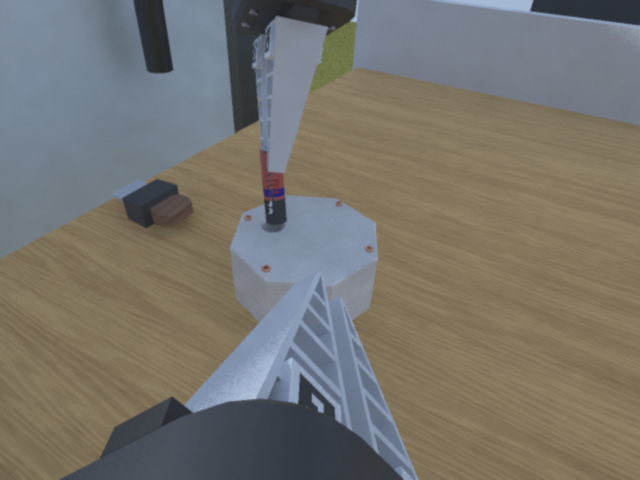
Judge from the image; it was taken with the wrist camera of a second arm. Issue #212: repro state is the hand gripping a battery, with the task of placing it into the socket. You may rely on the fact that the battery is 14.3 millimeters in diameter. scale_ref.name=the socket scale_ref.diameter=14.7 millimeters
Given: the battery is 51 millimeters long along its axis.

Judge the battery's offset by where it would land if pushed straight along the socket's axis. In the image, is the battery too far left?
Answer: No
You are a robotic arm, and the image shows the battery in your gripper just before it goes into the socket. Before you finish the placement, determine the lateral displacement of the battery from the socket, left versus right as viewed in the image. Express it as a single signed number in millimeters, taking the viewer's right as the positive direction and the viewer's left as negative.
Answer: +2.5 mm
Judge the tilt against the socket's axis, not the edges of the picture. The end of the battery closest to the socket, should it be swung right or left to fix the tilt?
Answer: It should be swung left.
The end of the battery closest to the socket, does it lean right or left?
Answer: It leans right.
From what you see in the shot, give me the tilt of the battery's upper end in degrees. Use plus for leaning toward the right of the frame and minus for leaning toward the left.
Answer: -3°
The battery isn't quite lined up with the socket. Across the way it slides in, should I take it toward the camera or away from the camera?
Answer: away
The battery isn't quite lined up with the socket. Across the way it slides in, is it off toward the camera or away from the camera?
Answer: toward
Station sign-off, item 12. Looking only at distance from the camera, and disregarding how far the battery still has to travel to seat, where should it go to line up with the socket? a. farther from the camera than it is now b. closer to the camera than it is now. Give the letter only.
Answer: a
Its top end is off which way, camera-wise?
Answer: Away from the camera.
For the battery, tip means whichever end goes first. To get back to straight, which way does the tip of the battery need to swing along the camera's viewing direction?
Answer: Away from the camera
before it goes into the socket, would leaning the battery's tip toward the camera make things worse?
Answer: yes
